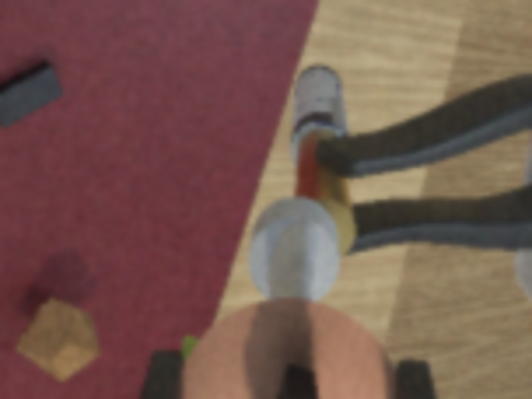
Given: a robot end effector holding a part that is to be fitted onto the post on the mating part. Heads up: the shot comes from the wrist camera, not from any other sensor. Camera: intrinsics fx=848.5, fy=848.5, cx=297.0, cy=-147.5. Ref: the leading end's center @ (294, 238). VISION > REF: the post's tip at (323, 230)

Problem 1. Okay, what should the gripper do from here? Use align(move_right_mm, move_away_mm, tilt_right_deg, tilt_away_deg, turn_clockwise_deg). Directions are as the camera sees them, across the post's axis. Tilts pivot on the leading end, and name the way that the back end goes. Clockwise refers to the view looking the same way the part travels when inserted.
align(6.0, 0.6, 0, -5, 0)
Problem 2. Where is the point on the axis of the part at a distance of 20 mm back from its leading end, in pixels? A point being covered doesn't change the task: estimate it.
(292, 293)
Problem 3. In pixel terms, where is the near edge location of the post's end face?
(323, 198)
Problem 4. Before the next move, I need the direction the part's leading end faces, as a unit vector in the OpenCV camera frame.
[0.01, -0.04, 1.00]
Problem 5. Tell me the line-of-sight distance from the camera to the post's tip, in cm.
19.5 cm
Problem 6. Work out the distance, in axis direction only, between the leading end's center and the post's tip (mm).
5.6
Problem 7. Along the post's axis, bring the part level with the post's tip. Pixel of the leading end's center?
(295, 227)
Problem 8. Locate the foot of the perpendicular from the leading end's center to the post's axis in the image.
(324, 241)
